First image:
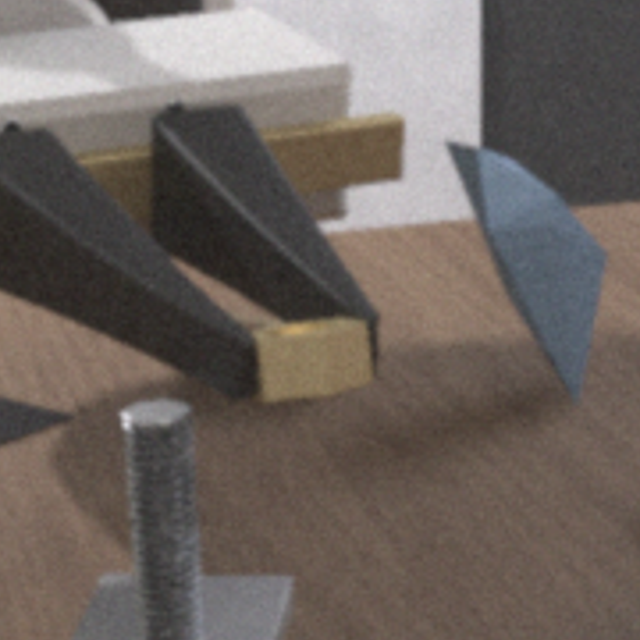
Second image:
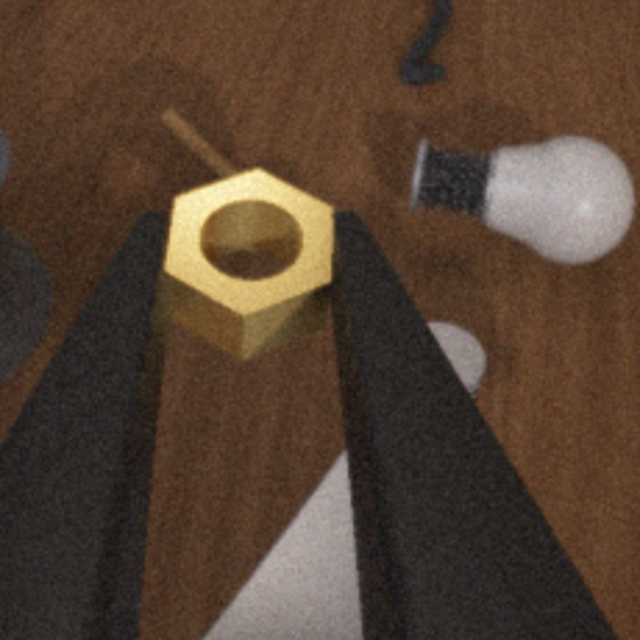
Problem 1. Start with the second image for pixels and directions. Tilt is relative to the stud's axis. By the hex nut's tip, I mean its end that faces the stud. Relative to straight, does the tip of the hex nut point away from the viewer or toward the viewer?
away

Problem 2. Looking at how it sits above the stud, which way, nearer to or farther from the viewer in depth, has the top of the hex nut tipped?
Toward the viewer

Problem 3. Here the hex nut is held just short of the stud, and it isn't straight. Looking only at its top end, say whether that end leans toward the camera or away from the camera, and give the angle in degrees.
Toward the camera, 11°

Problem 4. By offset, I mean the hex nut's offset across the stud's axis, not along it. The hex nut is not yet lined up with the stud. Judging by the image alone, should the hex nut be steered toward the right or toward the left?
Toward the right

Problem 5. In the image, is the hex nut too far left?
Yes

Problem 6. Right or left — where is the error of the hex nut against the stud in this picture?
Left

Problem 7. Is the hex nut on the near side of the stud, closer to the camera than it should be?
No
